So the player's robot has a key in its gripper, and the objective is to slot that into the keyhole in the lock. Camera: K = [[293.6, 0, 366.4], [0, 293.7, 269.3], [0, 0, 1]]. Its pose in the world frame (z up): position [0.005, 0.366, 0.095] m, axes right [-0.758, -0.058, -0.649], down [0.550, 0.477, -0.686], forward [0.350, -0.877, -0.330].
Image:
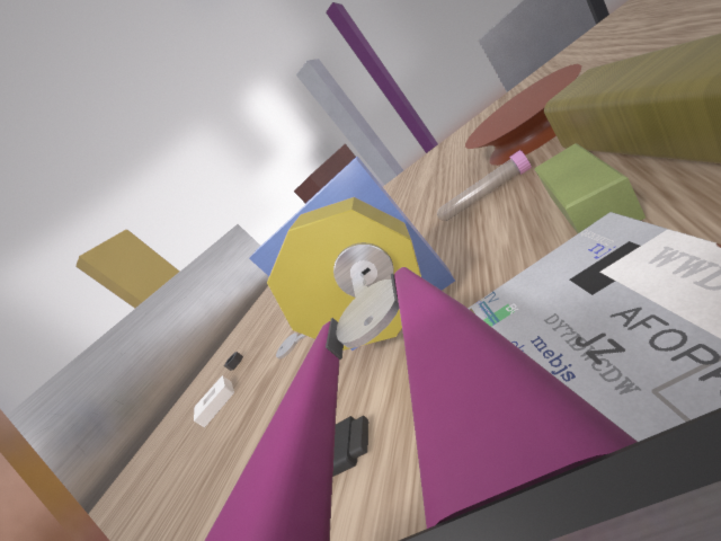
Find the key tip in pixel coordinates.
x=358, y=274
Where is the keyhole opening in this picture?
x=363, y=273
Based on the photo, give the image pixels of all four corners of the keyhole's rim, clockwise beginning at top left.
x=356, y=275, x=367, y=267, x=371, y=270, x=359, y=279
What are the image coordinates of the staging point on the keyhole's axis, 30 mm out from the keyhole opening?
x=363, y=308
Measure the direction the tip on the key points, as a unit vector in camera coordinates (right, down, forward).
[-0.12, -0.34, 0.93]
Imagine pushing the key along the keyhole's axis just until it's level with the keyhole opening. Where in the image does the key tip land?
x=358, y=274
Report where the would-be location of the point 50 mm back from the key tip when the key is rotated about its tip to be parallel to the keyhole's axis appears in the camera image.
x=353, y=346
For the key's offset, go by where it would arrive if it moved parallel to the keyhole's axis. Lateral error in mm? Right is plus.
-3 mm
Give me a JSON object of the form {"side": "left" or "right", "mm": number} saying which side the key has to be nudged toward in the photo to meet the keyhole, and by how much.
{"side": "right", "mm": 3}
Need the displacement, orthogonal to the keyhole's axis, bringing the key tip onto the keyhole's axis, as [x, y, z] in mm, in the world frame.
[-2.4, -0.2, -1.3]
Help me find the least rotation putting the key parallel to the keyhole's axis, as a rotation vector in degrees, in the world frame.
[0, 0, -9]
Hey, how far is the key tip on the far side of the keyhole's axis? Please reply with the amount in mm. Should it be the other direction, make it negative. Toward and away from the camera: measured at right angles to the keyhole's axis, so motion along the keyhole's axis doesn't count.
1
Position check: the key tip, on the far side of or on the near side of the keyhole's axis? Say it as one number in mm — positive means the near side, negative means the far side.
-1
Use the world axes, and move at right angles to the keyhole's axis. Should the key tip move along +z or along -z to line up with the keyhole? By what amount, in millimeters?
-z, 1 mm
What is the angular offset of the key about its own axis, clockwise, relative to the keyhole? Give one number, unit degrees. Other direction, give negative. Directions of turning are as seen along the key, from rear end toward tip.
0
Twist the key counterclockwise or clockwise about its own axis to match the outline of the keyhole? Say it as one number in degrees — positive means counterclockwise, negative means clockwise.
0
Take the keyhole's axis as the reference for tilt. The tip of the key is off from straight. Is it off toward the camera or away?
away
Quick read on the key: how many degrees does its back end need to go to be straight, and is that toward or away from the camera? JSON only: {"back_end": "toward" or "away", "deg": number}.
{"back_end": "away", "deg": 6}
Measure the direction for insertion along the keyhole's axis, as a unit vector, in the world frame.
[0.08, -1.00, 0.00]
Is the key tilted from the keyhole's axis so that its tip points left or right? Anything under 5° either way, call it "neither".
left
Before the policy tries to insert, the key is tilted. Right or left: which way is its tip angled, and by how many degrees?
Left, 7 degrees
